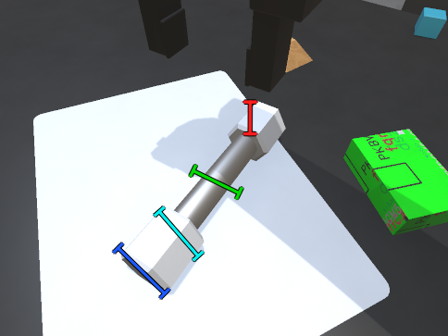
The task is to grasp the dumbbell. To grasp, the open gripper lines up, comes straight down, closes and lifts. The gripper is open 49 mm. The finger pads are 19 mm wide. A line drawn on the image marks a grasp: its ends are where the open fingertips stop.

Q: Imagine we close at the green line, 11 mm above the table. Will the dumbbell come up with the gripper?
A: Yes.
